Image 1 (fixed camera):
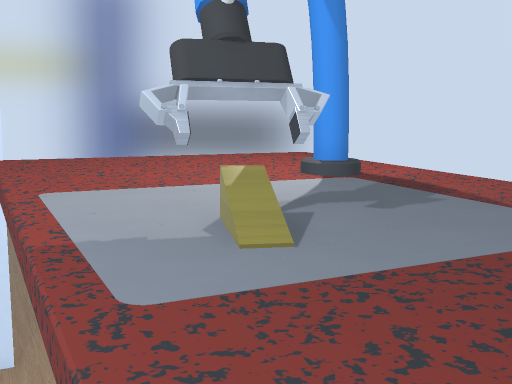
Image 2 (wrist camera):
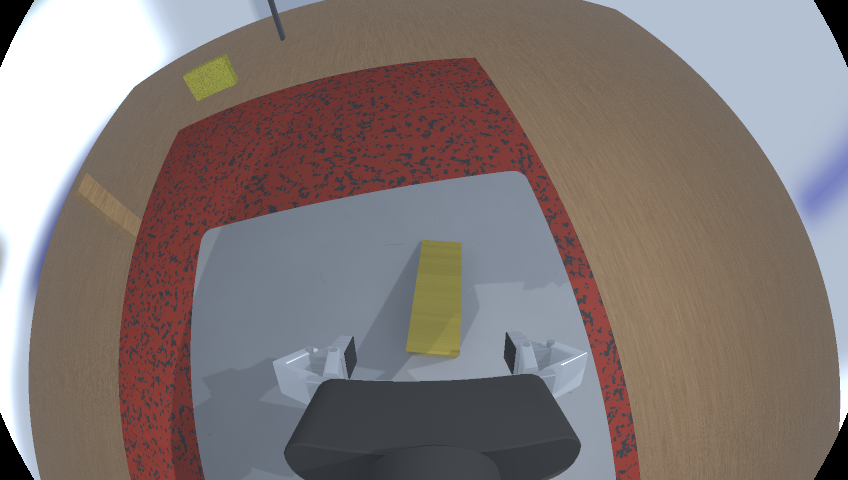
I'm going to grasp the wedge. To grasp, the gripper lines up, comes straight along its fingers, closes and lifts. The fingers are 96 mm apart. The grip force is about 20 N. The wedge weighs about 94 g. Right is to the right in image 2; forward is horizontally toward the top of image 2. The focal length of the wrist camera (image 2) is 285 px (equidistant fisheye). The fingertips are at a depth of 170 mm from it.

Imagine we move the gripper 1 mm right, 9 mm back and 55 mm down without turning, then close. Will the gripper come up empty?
Yes

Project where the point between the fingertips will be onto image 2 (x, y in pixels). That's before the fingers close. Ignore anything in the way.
(431, 365)

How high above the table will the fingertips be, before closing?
14 mm

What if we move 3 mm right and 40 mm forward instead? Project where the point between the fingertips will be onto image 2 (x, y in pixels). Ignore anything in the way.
(434, 289)

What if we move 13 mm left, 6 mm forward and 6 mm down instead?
(409, 341)

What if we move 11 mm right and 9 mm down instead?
(446, 350)

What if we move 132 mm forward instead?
(428, 179)

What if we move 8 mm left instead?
(417, 349)

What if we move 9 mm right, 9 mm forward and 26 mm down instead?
(443, 340)

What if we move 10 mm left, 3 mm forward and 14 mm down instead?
(416, 346)
